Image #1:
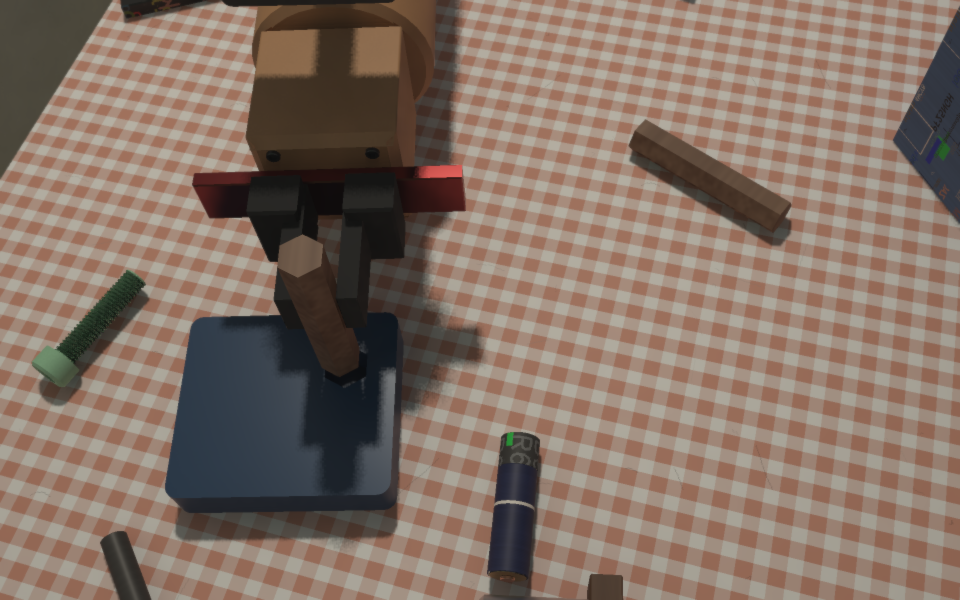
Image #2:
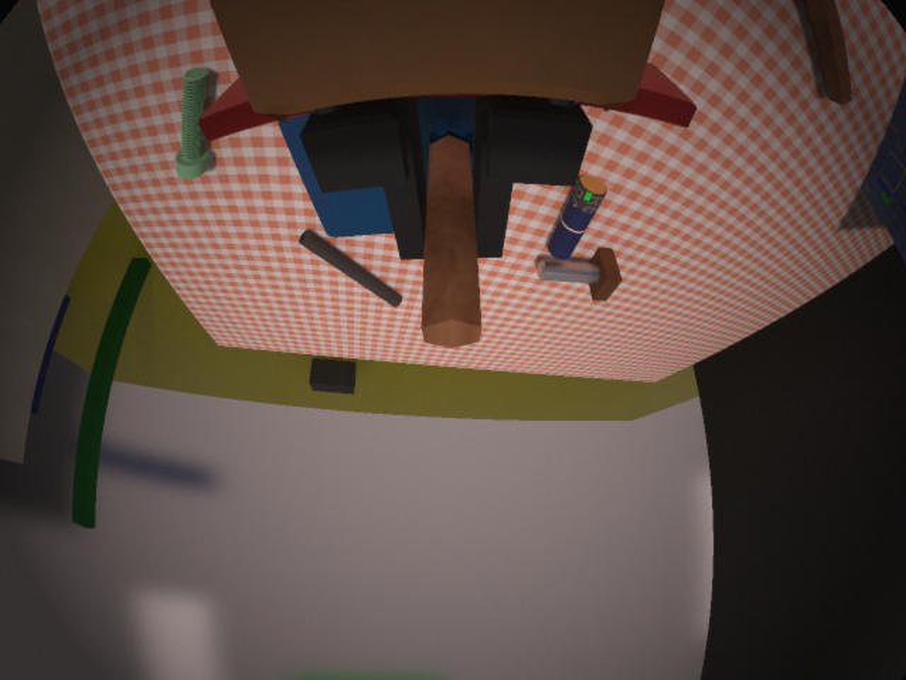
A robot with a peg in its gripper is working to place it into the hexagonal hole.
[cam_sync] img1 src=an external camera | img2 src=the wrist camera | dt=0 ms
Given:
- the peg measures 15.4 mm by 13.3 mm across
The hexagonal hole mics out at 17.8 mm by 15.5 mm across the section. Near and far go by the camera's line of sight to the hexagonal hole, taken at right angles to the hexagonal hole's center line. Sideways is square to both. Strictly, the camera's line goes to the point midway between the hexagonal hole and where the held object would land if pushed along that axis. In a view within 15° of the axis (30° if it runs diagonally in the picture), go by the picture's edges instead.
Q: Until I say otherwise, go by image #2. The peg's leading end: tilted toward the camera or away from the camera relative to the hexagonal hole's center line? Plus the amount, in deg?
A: 0°
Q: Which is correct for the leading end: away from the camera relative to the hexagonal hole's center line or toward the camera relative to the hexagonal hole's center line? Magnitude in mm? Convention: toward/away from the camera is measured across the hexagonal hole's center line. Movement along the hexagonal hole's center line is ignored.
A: 0.0 mm
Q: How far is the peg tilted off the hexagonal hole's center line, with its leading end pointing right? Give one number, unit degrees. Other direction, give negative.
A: 0
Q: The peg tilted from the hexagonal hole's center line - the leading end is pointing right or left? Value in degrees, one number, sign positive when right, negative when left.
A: 0
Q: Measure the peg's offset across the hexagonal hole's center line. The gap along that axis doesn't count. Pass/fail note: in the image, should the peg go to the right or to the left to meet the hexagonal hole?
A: To the right
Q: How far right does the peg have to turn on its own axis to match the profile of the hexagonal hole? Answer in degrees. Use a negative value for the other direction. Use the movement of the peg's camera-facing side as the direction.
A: 0
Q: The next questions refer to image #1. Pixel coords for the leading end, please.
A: (340, 358)
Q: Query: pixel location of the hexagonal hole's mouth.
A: (346, 366)
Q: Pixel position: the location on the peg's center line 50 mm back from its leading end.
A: (313, 289)
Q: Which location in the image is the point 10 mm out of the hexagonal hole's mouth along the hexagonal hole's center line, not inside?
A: (341, 354)
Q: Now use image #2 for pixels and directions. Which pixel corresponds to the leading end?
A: (449, 152)
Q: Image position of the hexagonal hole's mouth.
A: (451, 142)
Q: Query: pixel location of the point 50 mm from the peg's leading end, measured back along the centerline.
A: (451, 263)
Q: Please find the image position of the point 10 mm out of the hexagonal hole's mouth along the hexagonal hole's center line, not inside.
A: (451, 158)
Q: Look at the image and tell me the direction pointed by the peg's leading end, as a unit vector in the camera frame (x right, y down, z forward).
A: [-0.01, -0.92, 0.38]
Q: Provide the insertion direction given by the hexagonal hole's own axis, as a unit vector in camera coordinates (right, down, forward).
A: [0.00, -0.93, 0.38]
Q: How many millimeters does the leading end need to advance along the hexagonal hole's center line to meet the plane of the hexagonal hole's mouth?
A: 6.8 mm
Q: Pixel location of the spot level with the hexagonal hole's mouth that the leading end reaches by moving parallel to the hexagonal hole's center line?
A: (449, 142)
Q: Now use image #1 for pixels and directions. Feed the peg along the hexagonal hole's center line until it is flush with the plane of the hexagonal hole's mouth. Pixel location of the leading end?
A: (344, 366)
